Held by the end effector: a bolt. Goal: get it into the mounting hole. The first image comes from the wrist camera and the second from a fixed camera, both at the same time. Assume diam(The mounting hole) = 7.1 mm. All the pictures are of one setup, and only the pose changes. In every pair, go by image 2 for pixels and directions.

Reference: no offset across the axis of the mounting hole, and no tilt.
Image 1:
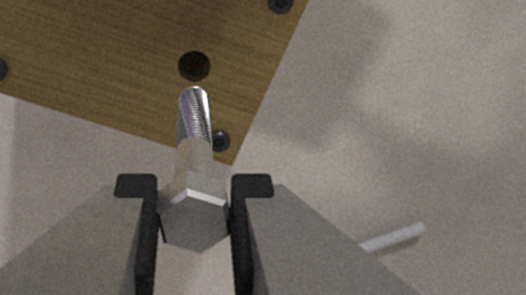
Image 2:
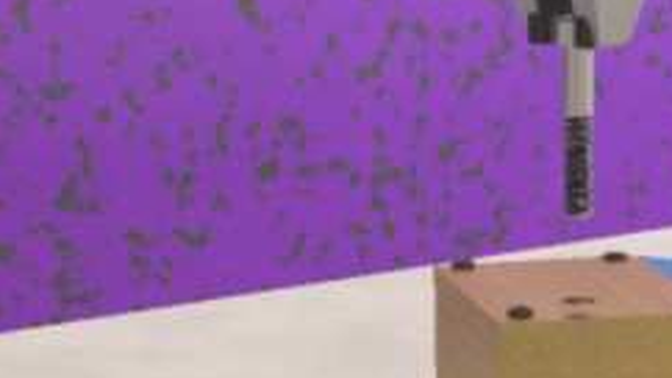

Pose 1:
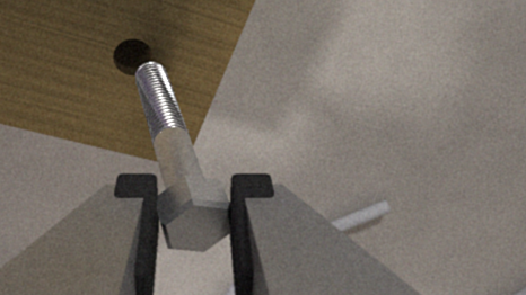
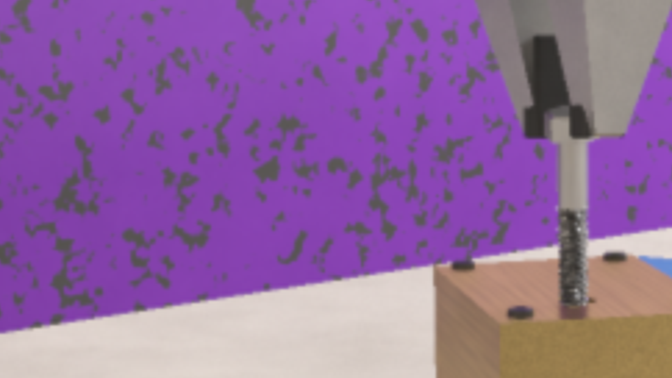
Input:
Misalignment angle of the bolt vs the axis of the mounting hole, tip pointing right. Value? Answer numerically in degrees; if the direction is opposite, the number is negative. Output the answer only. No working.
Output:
0
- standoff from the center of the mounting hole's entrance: 0.5 mm

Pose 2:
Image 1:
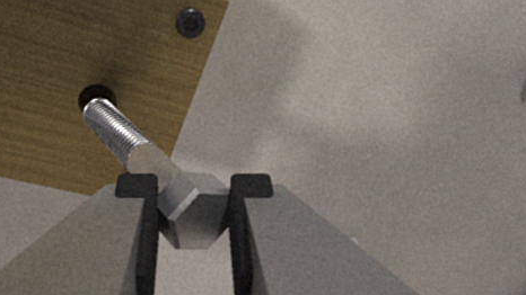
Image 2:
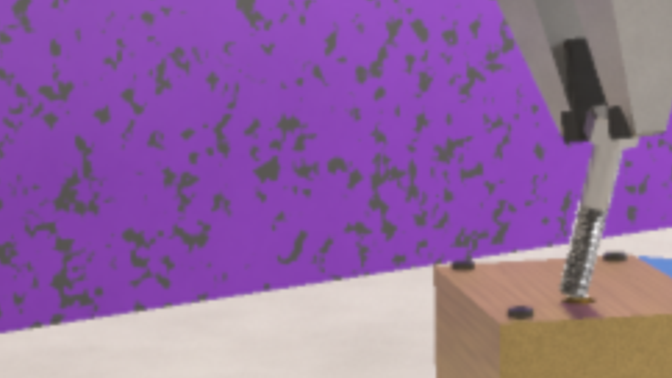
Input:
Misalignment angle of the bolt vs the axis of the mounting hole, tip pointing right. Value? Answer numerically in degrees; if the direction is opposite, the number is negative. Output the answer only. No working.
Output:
-12
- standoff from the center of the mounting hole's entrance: 1.9 mm

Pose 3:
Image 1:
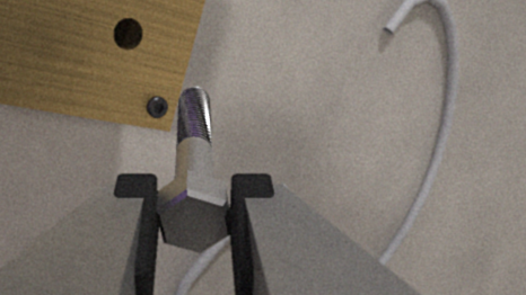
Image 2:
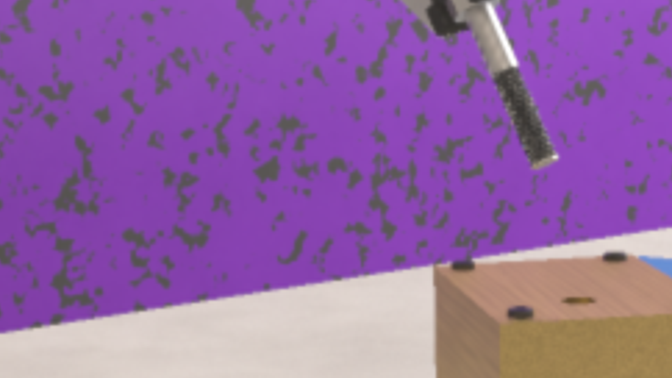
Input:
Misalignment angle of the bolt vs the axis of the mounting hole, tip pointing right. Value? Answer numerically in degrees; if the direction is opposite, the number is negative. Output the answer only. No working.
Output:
23
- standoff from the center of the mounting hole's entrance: 28.8 mm

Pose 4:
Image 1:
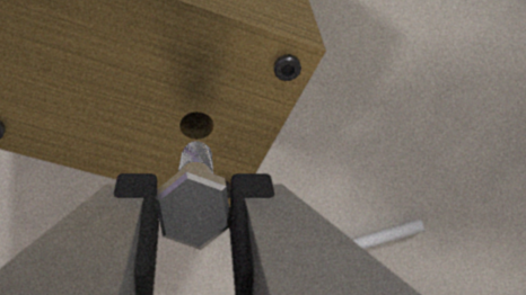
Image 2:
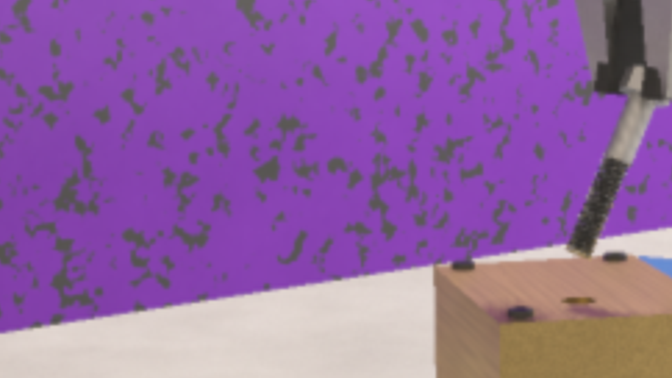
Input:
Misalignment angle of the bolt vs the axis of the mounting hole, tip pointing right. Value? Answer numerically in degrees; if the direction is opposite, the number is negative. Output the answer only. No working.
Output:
-22
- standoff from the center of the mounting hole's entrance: 9.6 mm

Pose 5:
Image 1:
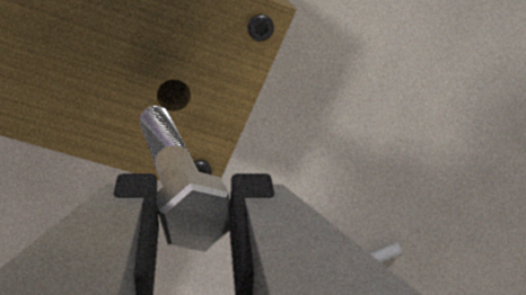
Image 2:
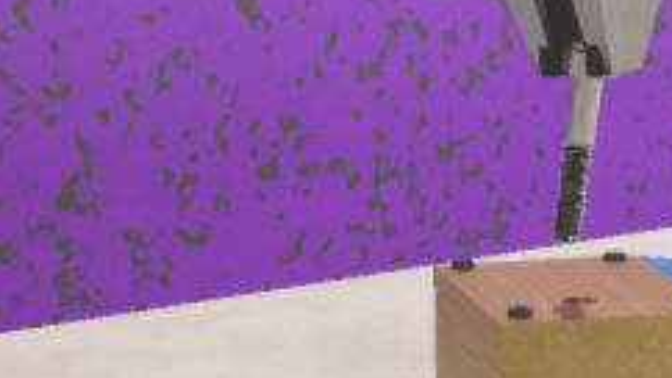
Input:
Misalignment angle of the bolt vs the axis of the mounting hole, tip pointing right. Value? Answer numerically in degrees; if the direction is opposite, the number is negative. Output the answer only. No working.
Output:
-8
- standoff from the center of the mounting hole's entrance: 11.8 mm
